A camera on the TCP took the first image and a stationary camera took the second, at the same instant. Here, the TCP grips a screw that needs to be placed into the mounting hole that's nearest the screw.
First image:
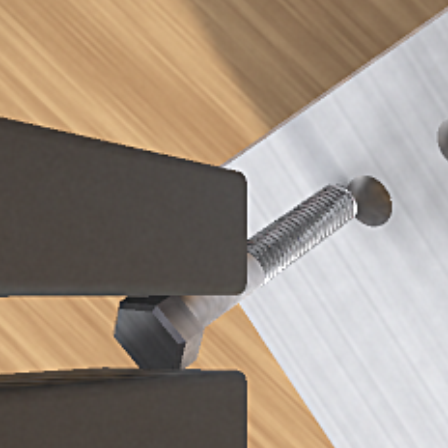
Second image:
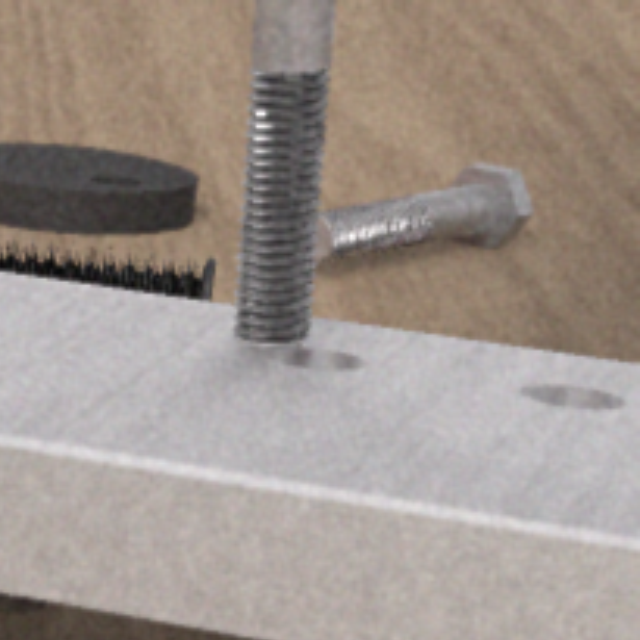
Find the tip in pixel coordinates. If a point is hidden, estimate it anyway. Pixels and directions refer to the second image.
(271, 338)
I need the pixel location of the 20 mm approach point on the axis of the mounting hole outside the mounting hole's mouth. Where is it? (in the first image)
(225, 270)
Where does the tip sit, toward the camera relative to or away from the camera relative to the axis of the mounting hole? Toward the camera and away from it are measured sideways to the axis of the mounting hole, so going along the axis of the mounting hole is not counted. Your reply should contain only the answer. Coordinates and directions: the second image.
Away
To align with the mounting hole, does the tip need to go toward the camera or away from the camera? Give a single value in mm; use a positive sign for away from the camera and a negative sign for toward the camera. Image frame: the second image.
-2
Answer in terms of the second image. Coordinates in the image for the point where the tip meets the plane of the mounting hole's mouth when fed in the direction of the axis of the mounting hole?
(269, 346)
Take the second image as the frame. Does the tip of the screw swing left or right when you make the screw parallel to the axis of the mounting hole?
Left
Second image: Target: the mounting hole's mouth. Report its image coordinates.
(316, 358)
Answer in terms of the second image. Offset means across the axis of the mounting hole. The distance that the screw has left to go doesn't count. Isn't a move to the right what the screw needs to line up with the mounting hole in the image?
Yes
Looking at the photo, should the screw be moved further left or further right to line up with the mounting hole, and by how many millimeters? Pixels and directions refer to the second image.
Further right, 2 mm
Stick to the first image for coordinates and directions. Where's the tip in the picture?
(339, 202)
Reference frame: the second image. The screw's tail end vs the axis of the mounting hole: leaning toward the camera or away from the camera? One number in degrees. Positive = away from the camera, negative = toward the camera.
-6
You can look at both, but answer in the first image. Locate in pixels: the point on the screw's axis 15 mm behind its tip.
(240, 273)
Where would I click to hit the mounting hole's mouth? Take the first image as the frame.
(369, 201)
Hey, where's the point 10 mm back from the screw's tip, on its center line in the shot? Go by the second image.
(284, 148)
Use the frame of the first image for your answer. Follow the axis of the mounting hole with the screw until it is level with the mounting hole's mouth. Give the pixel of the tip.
(342, 200)
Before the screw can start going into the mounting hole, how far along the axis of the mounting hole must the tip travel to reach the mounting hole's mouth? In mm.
0 mm
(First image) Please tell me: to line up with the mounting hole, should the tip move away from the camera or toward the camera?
Toward
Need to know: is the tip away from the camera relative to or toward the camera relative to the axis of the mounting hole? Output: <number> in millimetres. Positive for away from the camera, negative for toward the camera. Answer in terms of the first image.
3
